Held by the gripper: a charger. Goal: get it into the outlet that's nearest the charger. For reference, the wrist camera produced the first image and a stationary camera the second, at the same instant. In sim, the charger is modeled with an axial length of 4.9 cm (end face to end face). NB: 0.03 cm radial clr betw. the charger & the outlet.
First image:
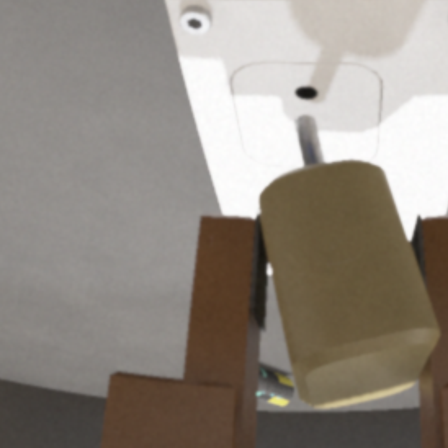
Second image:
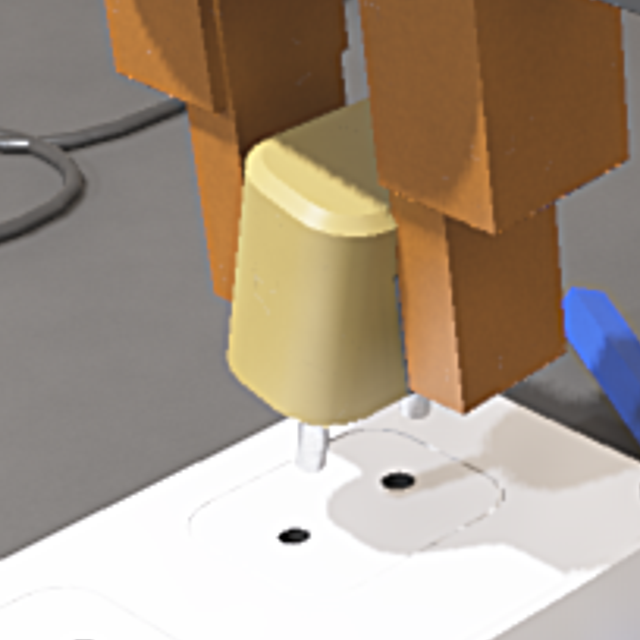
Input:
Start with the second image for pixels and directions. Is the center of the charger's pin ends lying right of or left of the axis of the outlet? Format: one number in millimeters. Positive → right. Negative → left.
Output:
2.7

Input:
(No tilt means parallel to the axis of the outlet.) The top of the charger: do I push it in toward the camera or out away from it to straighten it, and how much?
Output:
Out away from the camera, 10 degrees

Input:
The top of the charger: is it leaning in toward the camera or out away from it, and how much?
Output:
In toward the camera, 10 degrees

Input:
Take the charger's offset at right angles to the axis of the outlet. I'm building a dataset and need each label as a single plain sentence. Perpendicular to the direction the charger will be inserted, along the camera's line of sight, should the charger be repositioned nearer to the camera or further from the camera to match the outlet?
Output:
It should be repositioned nearer to the camera.

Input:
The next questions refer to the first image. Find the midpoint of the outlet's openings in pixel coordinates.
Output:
(308, 120)

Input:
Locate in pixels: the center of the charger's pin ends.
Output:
(305, 147)

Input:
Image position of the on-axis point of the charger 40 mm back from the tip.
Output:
(353, 333)

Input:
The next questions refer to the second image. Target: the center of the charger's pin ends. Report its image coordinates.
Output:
(363, 438)

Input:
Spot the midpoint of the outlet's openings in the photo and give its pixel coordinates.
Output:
(347, 508)

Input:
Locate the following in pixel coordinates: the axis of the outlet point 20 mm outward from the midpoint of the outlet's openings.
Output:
(339, 379)

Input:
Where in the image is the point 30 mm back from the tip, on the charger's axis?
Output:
(387, 261)

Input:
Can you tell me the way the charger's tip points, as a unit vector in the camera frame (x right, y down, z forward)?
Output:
[-0.17, 0.78, 0.60]

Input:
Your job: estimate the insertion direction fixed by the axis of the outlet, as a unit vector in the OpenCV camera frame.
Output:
[0.00, 0.88, 0.47]

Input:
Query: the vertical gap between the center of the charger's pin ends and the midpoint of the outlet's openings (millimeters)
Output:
9.3 mm

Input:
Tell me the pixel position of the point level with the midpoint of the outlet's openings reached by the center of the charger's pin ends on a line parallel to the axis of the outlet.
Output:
(366, 497)

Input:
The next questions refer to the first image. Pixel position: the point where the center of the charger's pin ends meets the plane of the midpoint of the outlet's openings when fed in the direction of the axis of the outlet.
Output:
(306, 110)
